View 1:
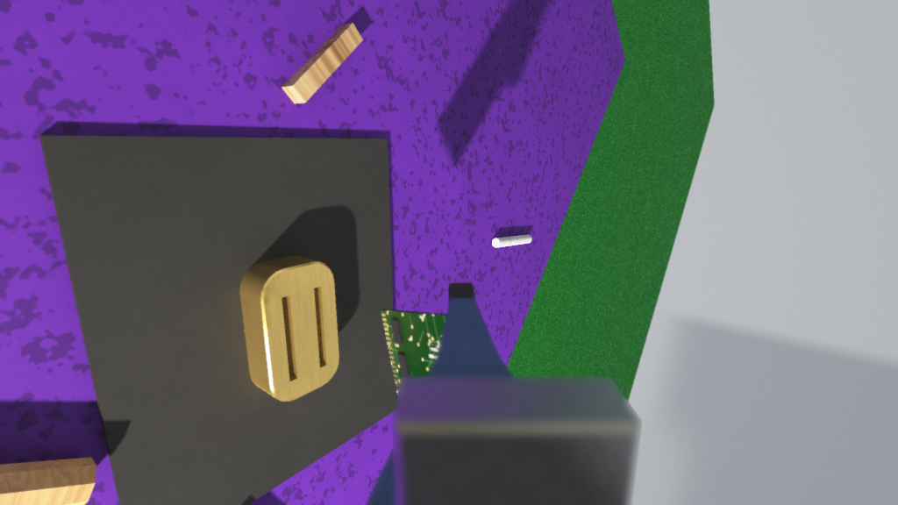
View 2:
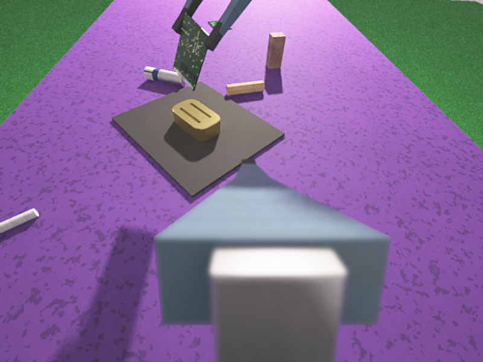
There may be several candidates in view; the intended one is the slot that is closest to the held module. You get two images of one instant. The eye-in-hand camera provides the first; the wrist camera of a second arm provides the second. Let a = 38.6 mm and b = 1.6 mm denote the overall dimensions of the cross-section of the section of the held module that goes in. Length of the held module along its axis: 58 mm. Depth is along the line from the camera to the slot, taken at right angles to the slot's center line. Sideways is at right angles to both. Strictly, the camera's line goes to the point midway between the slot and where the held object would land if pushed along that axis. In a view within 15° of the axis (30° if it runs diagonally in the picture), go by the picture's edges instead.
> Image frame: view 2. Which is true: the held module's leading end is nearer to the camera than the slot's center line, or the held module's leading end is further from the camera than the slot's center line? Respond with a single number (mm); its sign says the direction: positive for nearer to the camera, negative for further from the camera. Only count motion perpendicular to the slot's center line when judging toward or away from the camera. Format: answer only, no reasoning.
1
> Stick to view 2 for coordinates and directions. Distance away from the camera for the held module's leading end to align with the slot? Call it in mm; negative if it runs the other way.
1
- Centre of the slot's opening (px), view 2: (189, 115)
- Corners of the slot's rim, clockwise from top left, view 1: (313, 288), (320, 286), (326, 365), (320, 367)
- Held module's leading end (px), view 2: (183, 79)
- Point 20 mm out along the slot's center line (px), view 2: (187, 100)
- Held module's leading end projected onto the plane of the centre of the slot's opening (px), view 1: (323, 326)
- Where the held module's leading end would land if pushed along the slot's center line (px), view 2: (188, 115)
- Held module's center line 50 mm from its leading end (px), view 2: (195, 33)
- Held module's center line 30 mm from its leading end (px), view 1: (428, 364)
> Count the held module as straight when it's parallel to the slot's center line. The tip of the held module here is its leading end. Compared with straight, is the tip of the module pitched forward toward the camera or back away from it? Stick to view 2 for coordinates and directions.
The tip is pitched back away from the camera.
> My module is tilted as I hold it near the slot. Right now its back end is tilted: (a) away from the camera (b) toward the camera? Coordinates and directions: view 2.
b
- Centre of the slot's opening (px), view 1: (320, 327)
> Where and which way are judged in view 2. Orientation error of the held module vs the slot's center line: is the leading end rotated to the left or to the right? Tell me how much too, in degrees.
Left, 21.1°
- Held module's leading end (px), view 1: (390, 354)
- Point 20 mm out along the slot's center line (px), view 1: (347, 339)
